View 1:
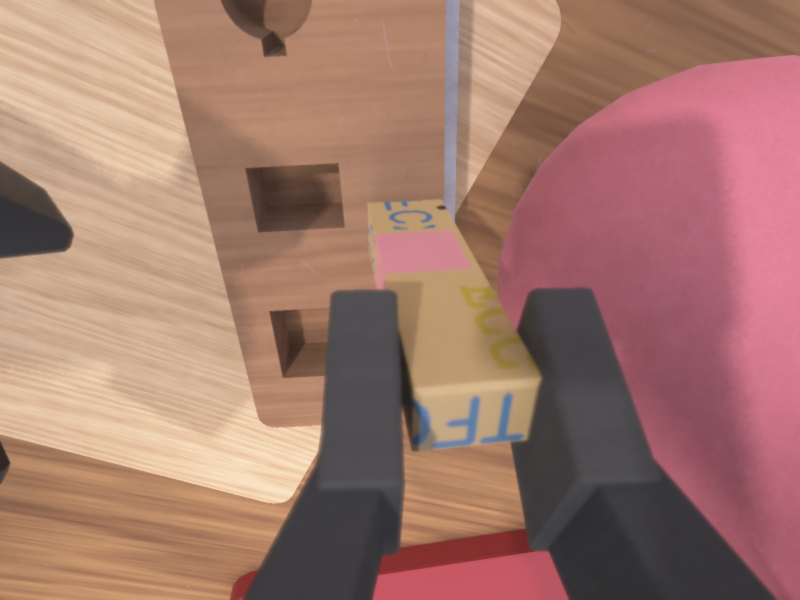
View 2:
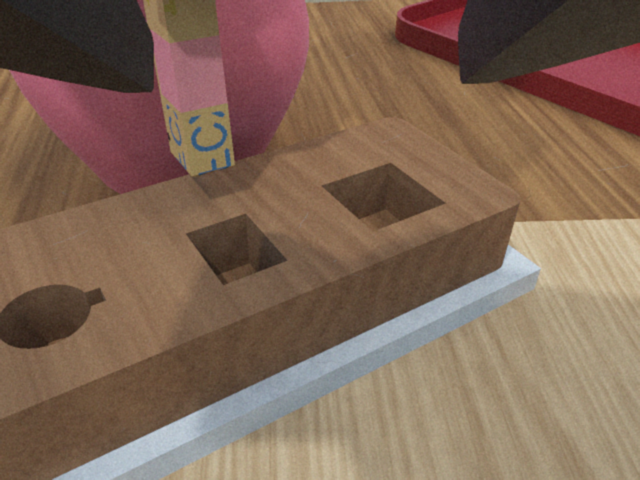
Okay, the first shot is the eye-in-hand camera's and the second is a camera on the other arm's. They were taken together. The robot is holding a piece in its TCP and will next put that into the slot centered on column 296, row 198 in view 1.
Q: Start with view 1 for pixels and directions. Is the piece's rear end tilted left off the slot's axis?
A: no
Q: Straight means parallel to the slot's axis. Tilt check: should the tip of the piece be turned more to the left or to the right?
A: right
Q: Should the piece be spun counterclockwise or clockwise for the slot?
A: Counterclockwise
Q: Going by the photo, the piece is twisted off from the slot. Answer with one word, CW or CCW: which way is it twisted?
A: CW
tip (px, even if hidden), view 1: (403, 223)
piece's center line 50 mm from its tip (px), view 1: (451, 352)
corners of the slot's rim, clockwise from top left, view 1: (245, 168), (338, 163), (344, 227), (257, 232)
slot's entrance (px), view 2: (235, 246)
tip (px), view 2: (202, 161)
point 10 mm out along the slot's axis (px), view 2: (232, 213)
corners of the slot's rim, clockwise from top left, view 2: (185, 233), (245, 213), (287, 260), (223, 285)
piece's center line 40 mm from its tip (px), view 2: (178, 4)
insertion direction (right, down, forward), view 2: [-0.02, 0.78, 0.62]
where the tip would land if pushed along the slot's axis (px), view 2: (206, 191)
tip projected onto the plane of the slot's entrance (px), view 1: (401, 206)
